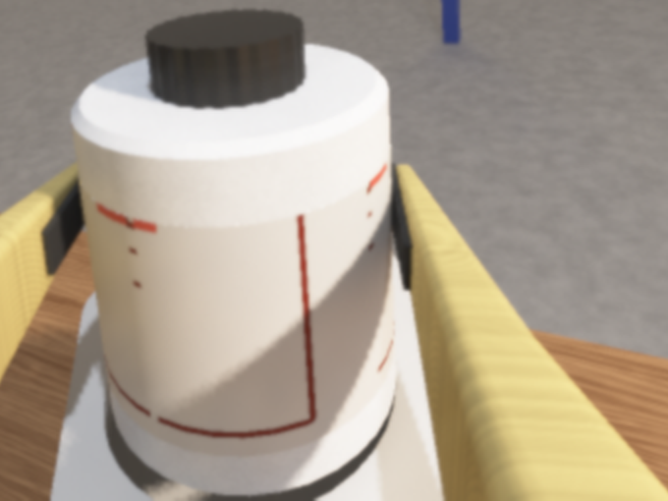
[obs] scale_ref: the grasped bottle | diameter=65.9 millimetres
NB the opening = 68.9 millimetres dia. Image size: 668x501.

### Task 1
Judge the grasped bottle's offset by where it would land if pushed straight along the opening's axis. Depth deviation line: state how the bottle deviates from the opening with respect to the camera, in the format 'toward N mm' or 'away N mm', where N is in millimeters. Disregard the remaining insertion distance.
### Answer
toward 1 mm
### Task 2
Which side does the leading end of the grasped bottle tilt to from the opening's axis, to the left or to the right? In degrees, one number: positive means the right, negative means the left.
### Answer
-2
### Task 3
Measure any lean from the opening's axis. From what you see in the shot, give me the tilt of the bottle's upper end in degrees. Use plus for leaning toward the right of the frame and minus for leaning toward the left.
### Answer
2°
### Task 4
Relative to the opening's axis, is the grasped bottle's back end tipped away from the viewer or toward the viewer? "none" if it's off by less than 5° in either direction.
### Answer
none
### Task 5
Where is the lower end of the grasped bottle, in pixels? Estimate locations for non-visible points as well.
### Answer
[253, 369]
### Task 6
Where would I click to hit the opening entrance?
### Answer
[248, 374]
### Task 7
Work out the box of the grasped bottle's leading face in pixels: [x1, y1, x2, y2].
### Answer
[121, 286, 386, 492]
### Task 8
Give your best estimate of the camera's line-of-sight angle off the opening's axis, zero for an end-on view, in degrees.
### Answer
47
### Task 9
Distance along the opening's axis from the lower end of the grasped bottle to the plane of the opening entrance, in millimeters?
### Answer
3 mm
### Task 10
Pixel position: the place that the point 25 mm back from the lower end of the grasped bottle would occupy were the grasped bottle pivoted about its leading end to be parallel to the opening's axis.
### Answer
[241, 277]
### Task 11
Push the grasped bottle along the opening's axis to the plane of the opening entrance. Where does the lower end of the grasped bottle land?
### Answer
[254, 378]
